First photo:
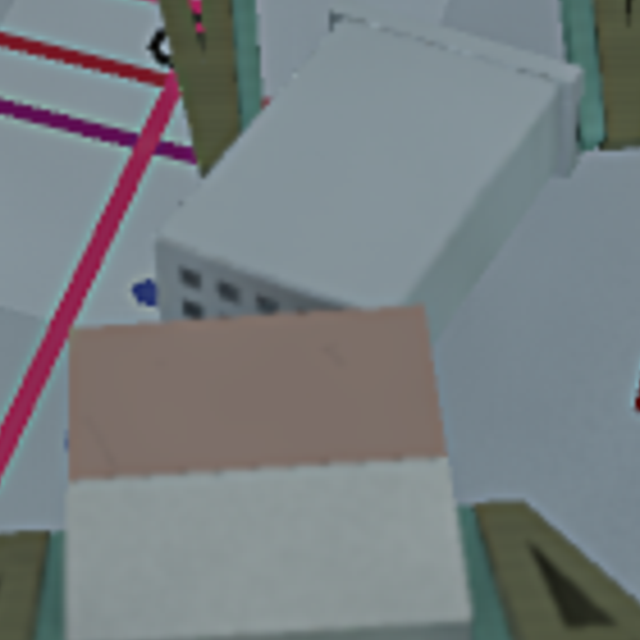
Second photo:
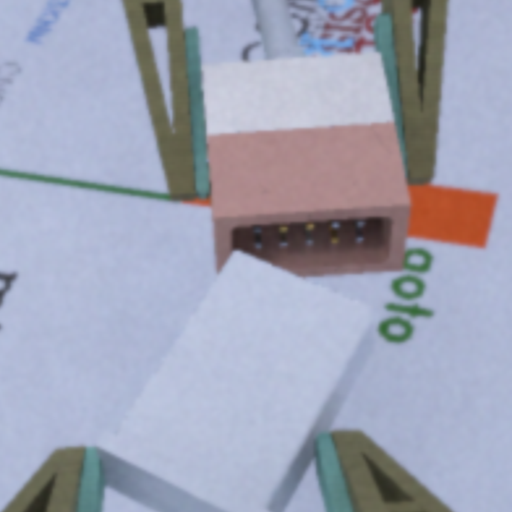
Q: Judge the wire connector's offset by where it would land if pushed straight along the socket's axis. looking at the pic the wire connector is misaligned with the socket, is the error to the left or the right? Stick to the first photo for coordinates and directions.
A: to the right
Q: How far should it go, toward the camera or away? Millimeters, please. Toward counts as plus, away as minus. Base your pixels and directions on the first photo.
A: +1.1 mm
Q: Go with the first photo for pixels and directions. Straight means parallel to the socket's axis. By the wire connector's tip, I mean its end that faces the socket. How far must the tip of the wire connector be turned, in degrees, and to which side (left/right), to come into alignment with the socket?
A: 32 degrees, right
